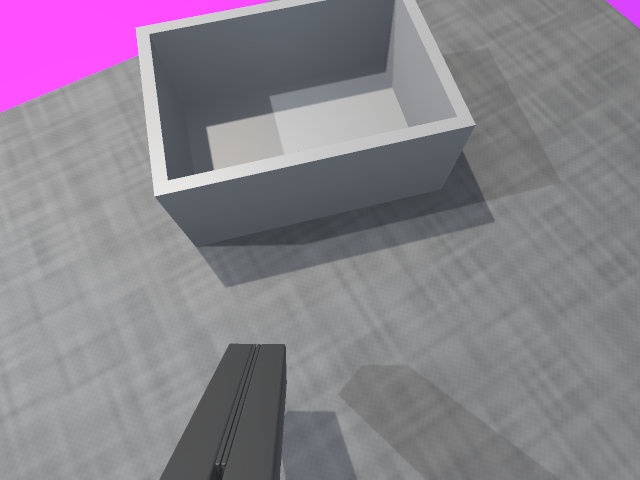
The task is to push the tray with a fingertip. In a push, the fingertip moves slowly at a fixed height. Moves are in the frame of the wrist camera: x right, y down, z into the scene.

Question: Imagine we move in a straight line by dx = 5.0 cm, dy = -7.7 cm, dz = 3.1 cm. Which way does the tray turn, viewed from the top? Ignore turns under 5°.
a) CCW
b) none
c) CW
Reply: a

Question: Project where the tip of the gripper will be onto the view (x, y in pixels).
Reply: (429, 91)

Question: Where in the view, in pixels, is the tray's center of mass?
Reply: (299, 121)

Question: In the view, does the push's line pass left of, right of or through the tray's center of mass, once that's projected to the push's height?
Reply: Right of it
